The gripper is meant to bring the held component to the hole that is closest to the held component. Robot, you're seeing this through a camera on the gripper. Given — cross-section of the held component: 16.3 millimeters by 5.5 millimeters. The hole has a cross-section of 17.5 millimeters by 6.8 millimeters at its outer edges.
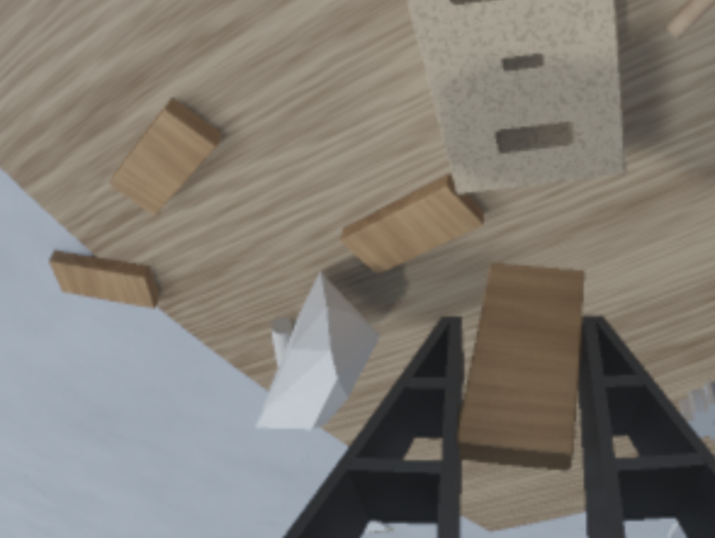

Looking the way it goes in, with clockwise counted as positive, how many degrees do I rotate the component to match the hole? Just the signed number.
-9
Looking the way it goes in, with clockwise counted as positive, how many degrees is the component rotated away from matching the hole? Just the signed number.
+9
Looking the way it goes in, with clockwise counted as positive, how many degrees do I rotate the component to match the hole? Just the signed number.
-9
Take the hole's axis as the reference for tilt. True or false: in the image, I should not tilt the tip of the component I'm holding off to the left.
False
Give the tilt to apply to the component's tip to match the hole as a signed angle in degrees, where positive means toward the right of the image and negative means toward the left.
-7°
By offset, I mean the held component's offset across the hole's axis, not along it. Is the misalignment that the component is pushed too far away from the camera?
No
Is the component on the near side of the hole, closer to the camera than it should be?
Yes
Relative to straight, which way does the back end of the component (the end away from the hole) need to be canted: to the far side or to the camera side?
Far side
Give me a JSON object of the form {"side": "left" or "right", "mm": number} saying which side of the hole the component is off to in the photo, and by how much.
{"side": "left", "mm": 1}
